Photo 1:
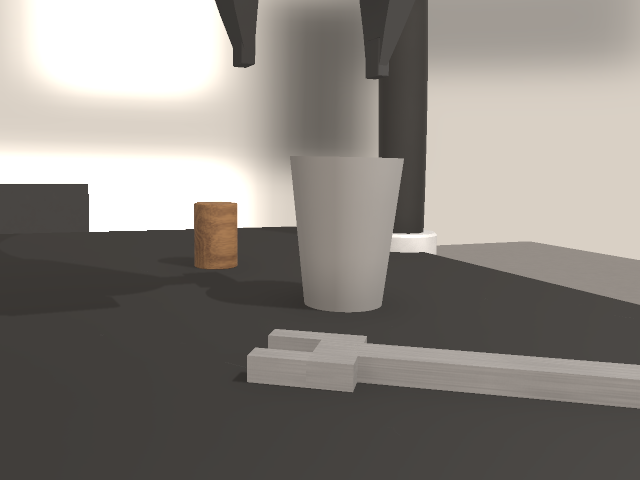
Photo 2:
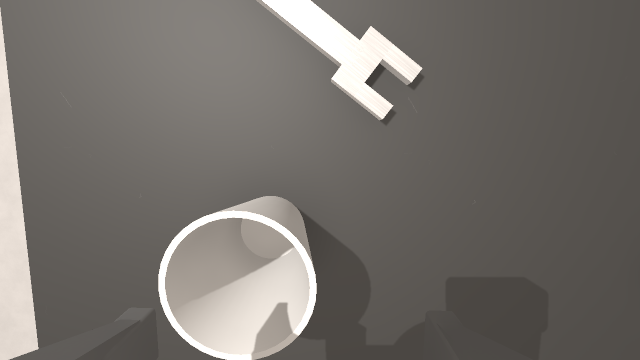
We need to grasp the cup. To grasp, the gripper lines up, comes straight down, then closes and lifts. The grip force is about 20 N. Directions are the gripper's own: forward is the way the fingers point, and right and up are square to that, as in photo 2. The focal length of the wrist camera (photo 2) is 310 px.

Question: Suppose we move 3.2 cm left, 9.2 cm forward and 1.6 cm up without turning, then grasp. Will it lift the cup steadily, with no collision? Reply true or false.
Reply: true
